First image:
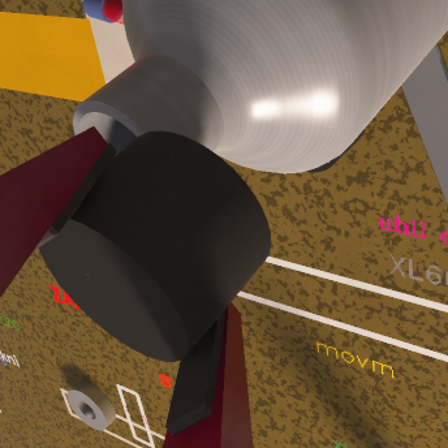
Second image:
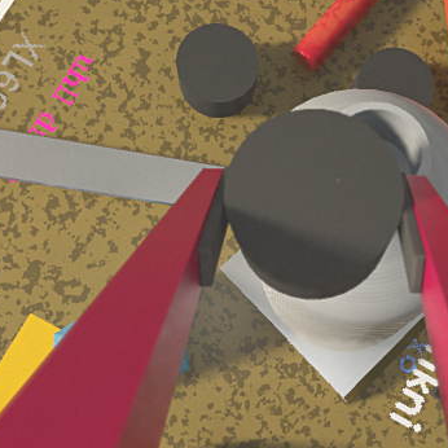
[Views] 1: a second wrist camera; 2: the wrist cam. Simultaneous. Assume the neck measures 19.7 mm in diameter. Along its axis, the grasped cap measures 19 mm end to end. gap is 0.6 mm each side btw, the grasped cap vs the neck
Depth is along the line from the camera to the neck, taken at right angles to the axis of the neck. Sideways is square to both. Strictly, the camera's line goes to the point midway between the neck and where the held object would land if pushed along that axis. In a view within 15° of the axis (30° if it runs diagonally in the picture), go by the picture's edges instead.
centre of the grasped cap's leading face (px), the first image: (198, 203)
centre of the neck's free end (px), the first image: (118, 155)
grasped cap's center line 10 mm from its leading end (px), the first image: (154, 248)
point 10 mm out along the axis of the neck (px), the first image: (73, 194)
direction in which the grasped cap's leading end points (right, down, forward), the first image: [0.53, -0.61, 0.58]
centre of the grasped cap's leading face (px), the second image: (313, 224)
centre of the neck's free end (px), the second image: (376, 152)
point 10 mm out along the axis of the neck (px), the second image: (382, 131)
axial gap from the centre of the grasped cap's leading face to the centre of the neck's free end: 2.0 mm
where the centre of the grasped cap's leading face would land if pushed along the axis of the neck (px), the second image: (313, 227)
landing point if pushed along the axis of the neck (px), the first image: (207, 194)
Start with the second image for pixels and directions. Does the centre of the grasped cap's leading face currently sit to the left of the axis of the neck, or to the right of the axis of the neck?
left
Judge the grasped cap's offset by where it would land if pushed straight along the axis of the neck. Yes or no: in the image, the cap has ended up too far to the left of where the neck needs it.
Yes
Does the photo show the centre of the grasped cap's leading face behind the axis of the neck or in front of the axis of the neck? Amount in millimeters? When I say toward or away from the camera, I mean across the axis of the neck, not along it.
in front, 15.3 mm
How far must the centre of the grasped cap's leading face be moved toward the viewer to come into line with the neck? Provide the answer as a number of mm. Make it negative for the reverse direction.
-15.3
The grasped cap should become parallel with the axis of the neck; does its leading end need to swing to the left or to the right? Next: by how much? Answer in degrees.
0°
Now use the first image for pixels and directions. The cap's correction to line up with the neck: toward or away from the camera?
Away
